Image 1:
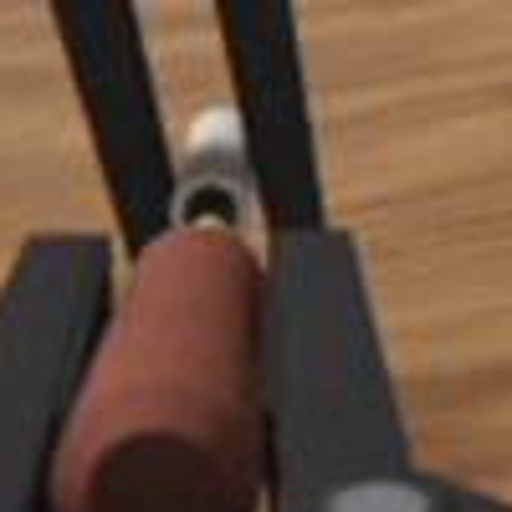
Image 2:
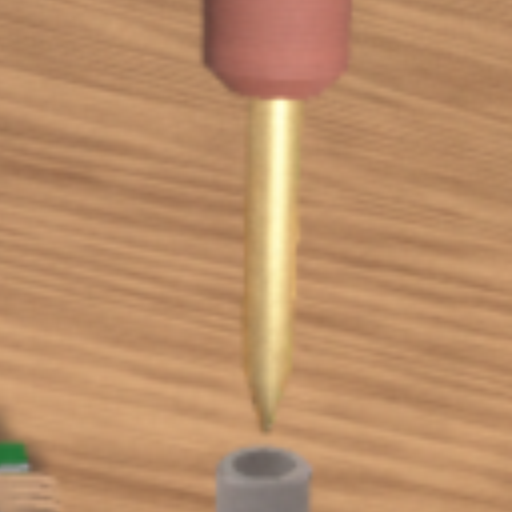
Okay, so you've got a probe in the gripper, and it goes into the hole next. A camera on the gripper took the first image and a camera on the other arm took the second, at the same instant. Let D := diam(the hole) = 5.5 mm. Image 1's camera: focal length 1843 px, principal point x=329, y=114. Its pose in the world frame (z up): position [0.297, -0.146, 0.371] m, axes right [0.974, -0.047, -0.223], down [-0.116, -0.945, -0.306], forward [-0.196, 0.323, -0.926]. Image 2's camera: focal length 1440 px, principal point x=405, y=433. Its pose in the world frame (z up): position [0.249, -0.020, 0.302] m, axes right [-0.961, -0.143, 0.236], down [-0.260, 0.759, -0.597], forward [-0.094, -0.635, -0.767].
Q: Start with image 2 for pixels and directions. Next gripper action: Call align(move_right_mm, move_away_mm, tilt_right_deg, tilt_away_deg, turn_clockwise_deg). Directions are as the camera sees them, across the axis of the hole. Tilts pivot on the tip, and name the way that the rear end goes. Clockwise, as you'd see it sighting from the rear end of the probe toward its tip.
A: align(0.0, -1.1, 0, 1, 0)
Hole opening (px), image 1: x=210, y=212
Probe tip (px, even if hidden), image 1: x=212, y=228
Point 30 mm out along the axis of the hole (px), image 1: x=201, y=275
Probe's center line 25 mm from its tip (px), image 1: x=202, y=277
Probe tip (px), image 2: x=265, y=433
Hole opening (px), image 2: x=264, y=464
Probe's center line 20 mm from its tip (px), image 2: x=271, y=210
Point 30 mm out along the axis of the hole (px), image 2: x=271, y=119
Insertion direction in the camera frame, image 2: [-0.06, 0.91, 0.41]
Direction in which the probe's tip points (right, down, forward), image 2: [-0.07, 0.90, 0.43]
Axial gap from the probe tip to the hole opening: 2.5 mm
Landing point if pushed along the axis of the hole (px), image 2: x=264, y=458
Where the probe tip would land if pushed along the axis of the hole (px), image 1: x=213, y=223

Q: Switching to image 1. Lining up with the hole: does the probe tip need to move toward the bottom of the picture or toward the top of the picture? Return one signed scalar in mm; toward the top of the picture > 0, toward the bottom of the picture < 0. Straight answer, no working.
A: 1.1

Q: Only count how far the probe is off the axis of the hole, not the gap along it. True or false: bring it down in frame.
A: False
